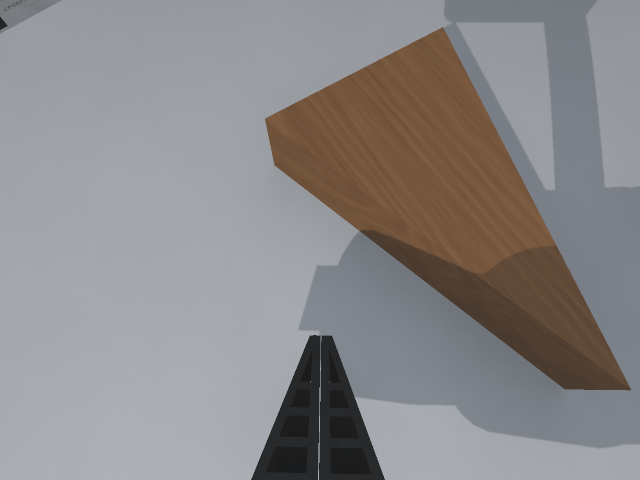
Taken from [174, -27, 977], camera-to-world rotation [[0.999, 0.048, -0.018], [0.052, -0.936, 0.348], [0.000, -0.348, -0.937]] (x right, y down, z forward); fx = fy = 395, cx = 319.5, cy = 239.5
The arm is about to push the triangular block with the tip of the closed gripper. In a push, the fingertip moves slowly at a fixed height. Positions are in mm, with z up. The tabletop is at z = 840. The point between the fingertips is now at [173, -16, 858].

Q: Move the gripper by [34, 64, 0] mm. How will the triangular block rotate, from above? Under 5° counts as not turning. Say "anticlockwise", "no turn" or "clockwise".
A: no turn

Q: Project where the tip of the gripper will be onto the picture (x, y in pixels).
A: [429, 161]

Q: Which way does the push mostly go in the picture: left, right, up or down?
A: up

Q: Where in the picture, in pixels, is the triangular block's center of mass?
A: [420, 179]

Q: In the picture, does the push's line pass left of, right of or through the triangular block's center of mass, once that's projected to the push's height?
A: Through it

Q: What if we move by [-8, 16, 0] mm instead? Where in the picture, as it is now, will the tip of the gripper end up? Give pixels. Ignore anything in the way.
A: [296, 290]

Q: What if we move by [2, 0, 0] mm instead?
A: [327, 347]
